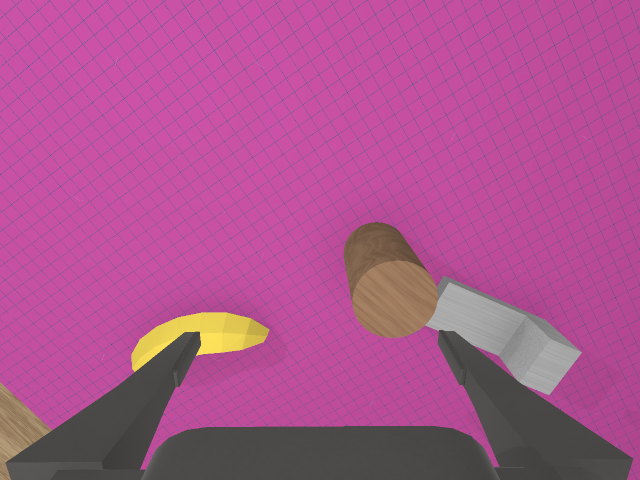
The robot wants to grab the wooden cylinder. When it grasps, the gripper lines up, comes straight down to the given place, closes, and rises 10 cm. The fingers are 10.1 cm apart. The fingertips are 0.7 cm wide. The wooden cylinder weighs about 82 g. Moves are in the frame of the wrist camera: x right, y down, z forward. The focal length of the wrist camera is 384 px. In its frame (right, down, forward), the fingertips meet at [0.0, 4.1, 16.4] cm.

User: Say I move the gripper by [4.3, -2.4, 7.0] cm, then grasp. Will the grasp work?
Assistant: Yes
